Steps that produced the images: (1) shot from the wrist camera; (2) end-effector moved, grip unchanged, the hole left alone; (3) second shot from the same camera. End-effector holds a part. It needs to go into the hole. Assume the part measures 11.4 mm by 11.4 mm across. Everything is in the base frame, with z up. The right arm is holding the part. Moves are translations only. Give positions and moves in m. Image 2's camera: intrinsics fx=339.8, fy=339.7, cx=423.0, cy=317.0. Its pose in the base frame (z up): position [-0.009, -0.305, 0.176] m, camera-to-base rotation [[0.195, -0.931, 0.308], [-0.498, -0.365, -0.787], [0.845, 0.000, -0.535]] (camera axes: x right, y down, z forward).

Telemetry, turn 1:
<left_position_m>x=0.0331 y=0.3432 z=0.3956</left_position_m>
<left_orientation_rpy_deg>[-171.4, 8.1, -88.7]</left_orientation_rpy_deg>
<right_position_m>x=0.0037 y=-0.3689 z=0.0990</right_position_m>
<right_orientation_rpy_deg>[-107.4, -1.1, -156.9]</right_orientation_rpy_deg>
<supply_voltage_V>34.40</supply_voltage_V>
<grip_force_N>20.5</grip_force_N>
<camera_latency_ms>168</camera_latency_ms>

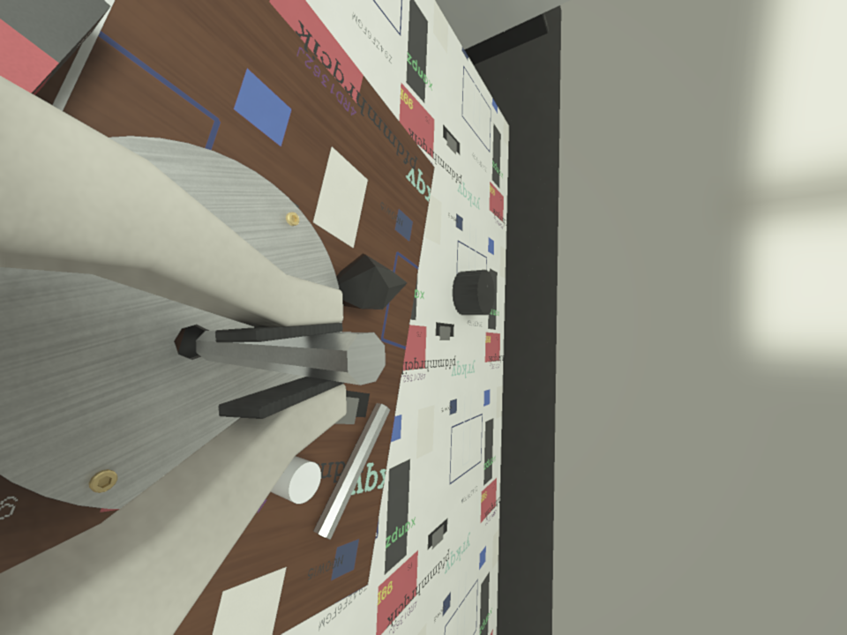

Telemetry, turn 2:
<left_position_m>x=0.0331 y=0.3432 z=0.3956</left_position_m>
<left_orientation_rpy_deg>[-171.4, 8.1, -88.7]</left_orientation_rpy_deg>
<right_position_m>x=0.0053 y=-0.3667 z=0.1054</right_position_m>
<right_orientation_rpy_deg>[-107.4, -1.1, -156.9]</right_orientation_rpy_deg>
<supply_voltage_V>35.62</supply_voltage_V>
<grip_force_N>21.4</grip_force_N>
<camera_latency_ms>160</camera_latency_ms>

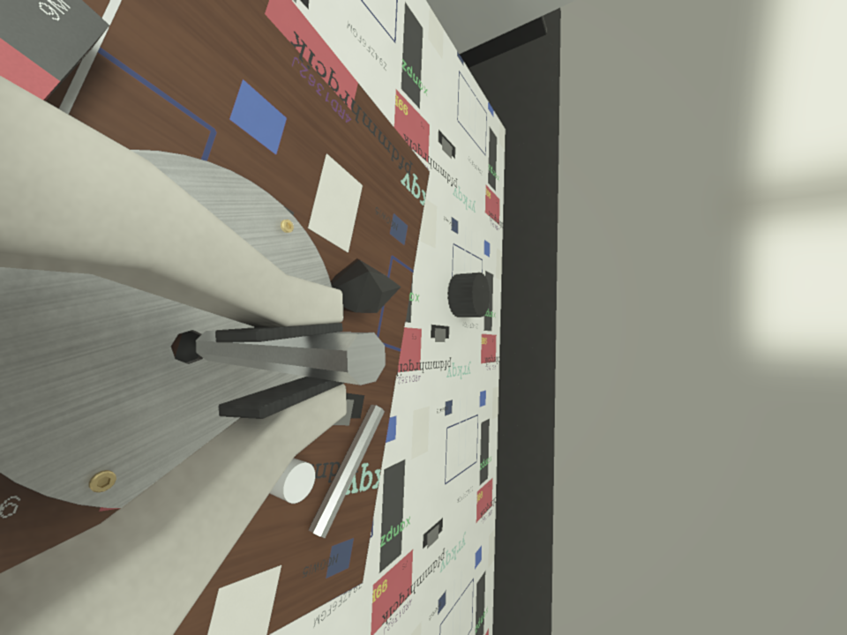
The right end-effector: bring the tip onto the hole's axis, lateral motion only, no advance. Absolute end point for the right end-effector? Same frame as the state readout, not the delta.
x=0.0036 y=-0.3659 z=0.1054
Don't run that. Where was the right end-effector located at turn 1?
x=0.0037 y=-0.3689 z=0.0990
